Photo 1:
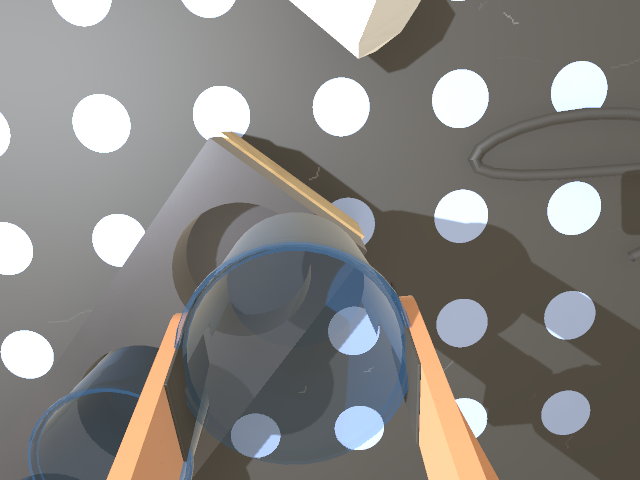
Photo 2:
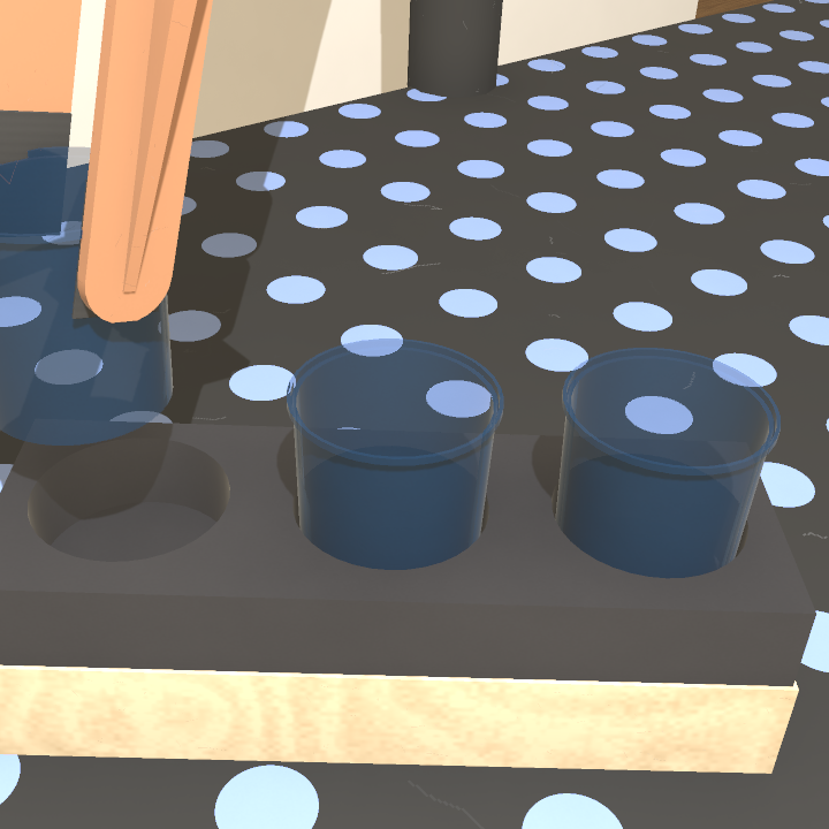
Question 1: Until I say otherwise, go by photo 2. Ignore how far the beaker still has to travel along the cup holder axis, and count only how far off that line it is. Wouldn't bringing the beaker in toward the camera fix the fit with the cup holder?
Yes

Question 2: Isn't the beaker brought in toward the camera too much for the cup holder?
No

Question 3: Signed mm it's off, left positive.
9.3 mm

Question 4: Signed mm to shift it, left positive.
-9.3 mm

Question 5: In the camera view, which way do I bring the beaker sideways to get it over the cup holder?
To the right
